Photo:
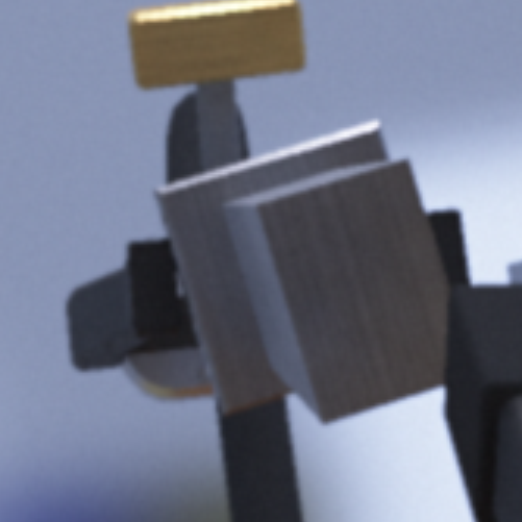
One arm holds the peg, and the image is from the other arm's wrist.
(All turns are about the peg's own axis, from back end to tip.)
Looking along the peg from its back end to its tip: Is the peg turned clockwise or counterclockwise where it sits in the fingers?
clockwise
